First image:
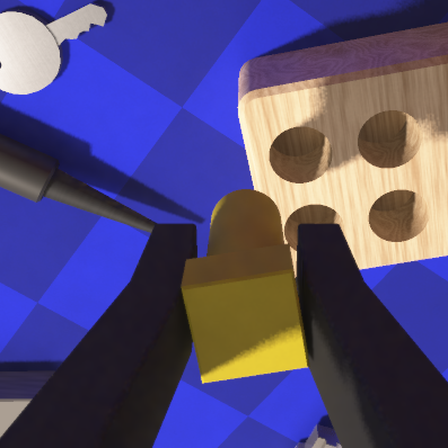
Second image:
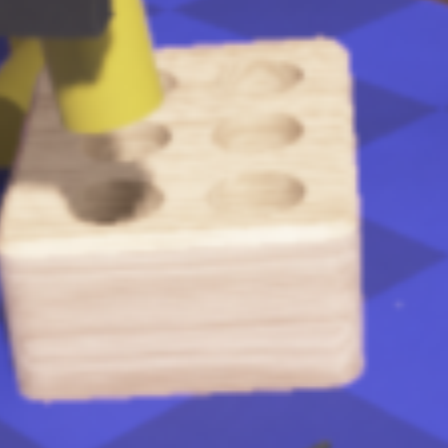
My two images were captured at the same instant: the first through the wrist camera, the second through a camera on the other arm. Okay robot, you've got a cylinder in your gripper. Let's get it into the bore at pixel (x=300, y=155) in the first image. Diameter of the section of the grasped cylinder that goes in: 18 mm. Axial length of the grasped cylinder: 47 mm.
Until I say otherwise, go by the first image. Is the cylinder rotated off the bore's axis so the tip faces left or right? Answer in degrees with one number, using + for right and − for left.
-1

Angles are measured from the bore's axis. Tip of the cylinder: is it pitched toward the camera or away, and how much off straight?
Away, 8°

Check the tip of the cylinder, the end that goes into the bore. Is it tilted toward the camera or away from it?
Away from it

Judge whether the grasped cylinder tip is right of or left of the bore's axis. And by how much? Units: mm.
Left, 16 mm

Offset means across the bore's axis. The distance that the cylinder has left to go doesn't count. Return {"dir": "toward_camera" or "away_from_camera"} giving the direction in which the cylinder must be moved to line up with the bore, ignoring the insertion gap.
{"dir": "toward_camera"}

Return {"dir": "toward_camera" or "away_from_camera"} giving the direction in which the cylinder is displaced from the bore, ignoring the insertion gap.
{"dir": "away_from_camera"}

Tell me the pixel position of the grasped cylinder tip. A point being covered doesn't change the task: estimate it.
(246, 221)

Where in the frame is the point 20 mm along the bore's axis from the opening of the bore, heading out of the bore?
(306, 189)

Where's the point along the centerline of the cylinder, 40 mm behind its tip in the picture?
(246, 306)

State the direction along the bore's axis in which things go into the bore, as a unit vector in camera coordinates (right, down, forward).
[0.00, -0.37, 0.93]

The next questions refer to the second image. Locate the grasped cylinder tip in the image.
(112, 109)

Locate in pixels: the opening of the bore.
(115, 201)

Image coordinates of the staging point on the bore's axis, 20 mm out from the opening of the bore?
(103, 99)

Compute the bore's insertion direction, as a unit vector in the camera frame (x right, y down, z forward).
[0.08, 0.79, 0.61]

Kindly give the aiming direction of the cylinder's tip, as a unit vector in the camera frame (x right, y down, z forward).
[0.22, 0.79, 0.57]

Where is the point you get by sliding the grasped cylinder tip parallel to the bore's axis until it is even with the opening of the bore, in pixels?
(128, 244)

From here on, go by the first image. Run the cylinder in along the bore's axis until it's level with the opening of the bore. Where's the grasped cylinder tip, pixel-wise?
(246, 175)
